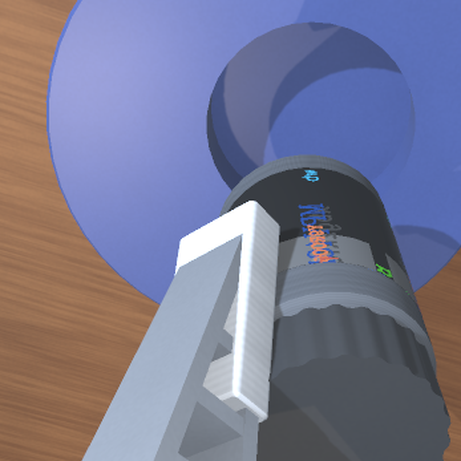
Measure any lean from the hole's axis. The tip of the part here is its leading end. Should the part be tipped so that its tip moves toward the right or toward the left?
Its tip should move toward the right.

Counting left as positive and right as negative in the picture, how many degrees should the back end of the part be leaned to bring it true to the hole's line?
5.4°

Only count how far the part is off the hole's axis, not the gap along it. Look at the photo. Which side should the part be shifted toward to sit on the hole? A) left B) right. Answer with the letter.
B

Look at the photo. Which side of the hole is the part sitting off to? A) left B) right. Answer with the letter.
A

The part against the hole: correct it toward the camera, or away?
toward the camera
